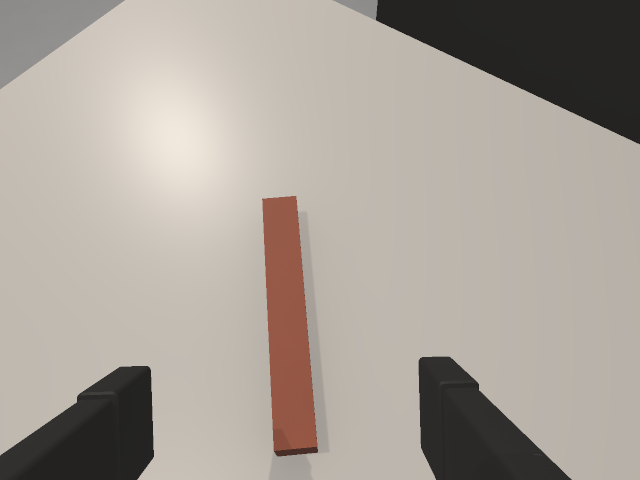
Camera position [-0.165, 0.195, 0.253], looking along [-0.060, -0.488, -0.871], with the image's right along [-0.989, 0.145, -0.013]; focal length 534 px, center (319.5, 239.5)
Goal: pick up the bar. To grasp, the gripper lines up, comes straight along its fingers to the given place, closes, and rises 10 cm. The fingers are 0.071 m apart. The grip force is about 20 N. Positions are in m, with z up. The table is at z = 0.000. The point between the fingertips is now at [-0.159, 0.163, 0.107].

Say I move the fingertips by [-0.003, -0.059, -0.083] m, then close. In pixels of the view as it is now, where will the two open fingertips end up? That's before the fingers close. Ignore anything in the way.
[213, 317] and [368, 313]

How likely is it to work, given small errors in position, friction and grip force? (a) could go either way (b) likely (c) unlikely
a

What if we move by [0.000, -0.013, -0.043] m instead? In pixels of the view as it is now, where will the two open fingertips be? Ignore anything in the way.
[188, 401] and [392, 394]

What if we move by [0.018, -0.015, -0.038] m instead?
[132, 398] and [340, 392]

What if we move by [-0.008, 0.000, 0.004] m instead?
[179, 405] and [450, 396]

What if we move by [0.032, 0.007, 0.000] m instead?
[27, 461] and [304, 452]

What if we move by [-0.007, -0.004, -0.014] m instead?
[191, 405] and [433, 397]
